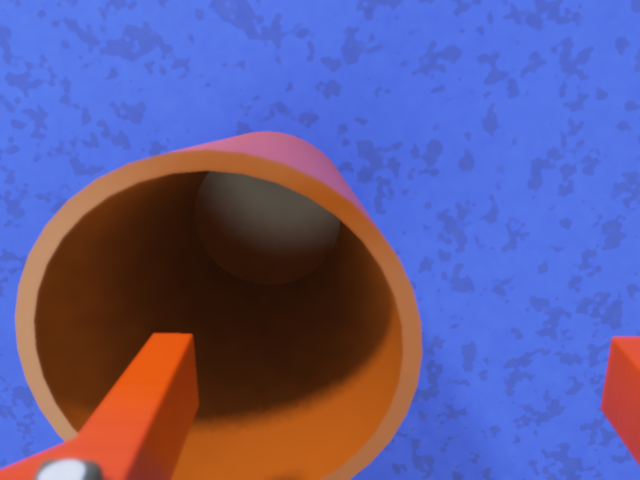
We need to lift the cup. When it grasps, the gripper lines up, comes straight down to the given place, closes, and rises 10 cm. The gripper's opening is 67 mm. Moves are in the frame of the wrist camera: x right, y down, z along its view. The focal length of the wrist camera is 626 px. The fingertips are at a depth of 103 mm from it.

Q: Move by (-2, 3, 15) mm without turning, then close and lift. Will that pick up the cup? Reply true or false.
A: true

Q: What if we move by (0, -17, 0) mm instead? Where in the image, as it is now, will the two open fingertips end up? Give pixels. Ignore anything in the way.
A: (196, 269) and (605, 270)

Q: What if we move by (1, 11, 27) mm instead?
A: (224, 394) and (549, 397)

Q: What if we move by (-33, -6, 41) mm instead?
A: (87, 306) and (377, 308)
